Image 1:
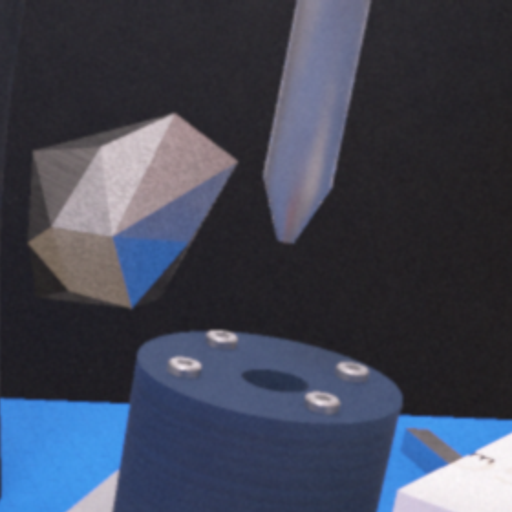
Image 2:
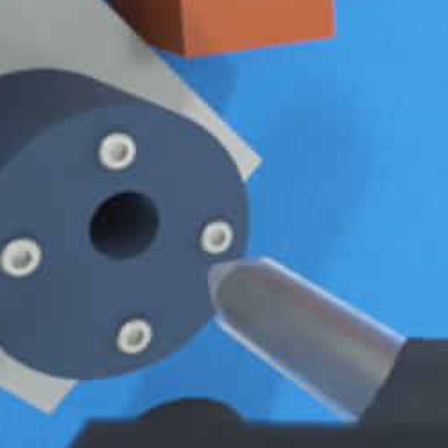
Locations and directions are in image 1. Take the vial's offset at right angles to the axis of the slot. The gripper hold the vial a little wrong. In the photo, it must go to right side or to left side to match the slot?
Right side
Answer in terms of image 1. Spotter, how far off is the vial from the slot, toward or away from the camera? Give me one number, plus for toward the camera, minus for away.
+1.2 mm
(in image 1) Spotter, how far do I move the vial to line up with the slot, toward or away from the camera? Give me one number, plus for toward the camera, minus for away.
-1.2 mm
